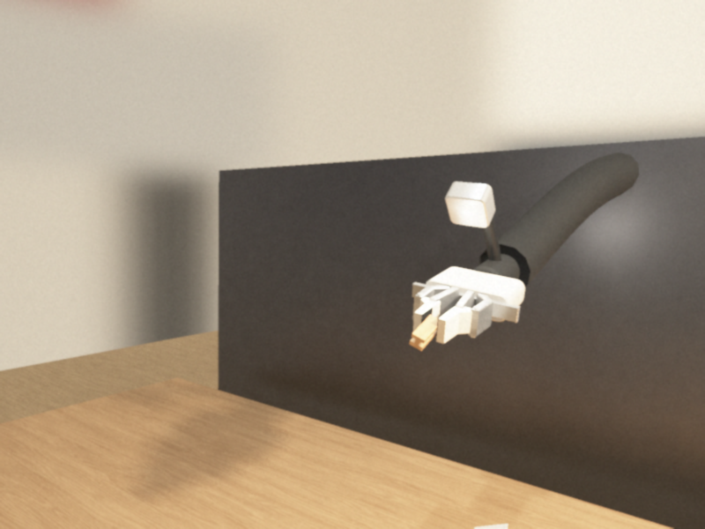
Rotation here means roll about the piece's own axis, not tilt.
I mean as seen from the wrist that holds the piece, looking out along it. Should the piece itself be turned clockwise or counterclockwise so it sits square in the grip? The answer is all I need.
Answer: Clockwise

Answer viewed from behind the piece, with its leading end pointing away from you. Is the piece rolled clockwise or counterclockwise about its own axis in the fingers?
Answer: Counterclockwise
